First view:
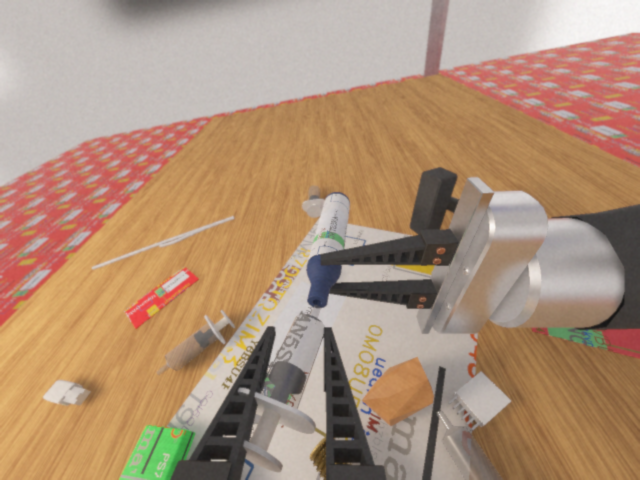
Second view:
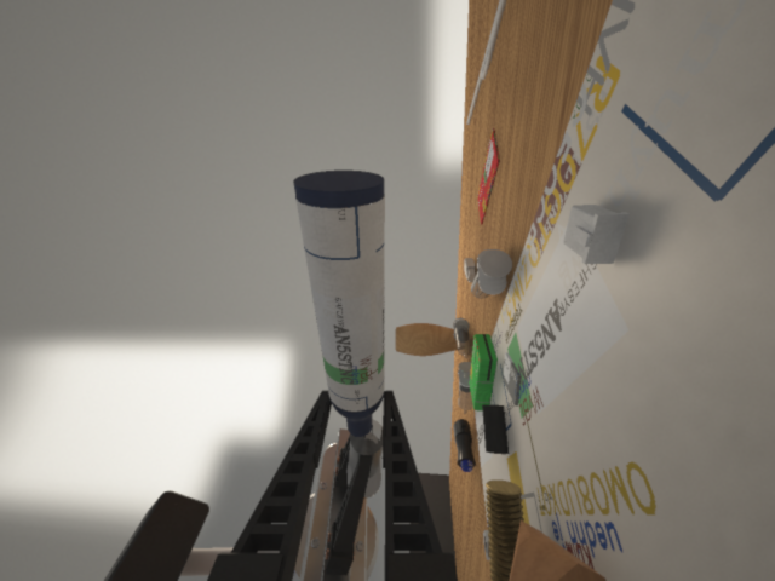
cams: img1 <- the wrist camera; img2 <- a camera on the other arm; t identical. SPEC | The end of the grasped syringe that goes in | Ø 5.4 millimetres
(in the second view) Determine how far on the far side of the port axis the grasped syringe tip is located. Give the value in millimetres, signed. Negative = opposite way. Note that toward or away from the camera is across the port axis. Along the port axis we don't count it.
-0.6

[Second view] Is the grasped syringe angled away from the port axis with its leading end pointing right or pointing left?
right

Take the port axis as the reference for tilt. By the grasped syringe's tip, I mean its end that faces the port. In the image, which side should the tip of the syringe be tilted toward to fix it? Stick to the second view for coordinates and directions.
Left

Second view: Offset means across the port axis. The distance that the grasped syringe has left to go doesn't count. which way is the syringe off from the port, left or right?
right

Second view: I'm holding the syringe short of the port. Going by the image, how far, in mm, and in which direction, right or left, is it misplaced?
4.3 mm, right

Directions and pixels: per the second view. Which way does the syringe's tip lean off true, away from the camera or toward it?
Toward

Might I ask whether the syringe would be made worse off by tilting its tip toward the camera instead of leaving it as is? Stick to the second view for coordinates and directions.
Yes

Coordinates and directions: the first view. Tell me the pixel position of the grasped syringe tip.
[317, 307]

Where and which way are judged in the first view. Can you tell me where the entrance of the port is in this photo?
[317, 302]

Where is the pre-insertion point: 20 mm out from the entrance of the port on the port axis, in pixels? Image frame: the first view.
[310, 333]

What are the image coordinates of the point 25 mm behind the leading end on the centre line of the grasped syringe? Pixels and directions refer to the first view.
[302, 343]

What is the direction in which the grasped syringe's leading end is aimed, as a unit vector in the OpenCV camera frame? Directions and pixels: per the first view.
[0.32, -0.56, 0.77]

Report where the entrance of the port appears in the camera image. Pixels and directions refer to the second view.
[359, 425]

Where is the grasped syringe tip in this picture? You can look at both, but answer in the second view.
[368, 426]

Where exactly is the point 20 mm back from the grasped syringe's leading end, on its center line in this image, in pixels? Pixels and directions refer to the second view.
[366, 440]

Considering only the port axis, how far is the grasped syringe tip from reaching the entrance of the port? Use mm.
0.5 mm

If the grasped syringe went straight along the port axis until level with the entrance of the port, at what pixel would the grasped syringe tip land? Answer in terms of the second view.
[368, 425]

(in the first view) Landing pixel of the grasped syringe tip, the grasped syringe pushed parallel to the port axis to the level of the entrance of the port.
[317, 306]
